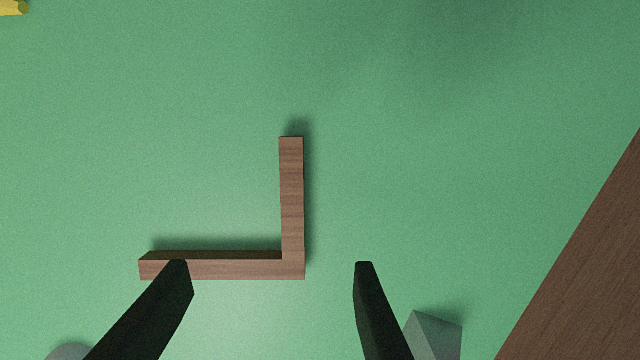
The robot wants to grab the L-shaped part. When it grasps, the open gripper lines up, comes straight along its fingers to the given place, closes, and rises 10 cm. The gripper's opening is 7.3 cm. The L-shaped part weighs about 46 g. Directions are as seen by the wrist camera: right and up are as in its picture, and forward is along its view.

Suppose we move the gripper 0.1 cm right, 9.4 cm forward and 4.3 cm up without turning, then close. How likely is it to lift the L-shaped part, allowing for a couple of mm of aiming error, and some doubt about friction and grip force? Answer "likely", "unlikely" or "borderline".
borderline

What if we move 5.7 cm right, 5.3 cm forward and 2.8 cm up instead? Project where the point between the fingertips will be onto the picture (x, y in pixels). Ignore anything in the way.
(377, 206)

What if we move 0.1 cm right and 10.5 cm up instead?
(273, 46)

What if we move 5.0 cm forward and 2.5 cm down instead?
(285, 292)

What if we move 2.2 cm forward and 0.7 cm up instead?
(278, 251)

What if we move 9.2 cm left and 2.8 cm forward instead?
(111, 262)

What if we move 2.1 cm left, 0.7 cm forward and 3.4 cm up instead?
(230, 202)
